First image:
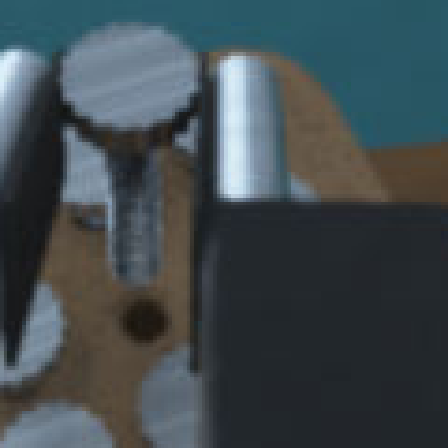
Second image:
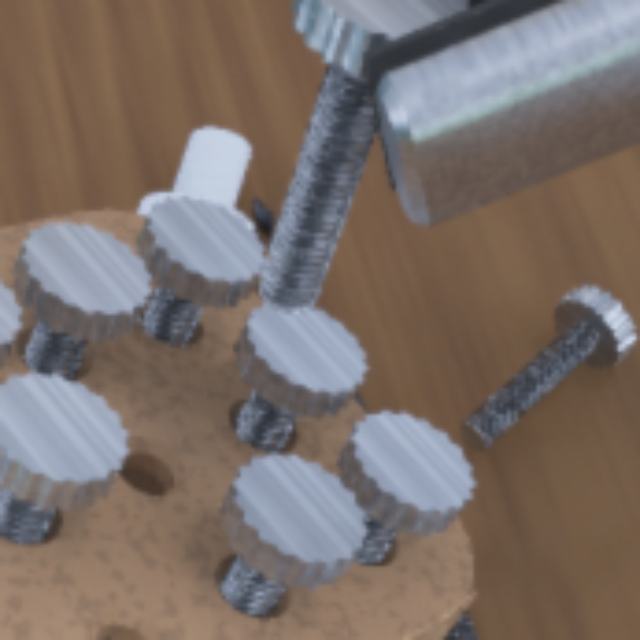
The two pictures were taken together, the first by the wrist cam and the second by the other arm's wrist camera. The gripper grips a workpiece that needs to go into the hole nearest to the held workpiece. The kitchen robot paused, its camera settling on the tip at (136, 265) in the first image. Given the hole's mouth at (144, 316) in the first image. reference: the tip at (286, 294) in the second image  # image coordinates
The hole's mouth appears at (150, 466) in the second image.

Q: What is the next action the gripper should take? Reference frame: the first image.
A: Tilt the workpiece's tail end 9° toward the viewer, pivoting on its tip. Shift the workpiece 1 mm to the right and 5 mm away from the viewer. Then slide it straight in.
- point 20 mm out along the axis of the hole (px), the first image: (139, 244)
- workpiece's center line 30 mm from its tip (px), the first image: (129, 90)
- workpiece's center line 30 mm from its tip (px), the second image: (380, 16)
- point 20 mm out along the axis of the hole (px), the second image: (217, 329)
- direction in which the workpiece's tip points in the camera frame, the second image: [-0.21, 0.58, 0.78]
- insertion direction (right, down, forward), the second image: [-0.36, 0.58, 0.73]
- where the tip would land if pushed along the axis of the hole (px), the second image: (195, 469)
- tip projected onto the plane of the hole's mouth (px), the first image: (142, 356)
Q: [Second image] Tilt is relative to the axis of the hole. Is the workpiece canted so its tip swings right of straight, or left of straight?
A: Right
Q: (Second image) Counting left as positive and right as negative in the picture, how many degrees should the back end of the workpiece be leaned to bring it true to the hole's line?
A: -7°
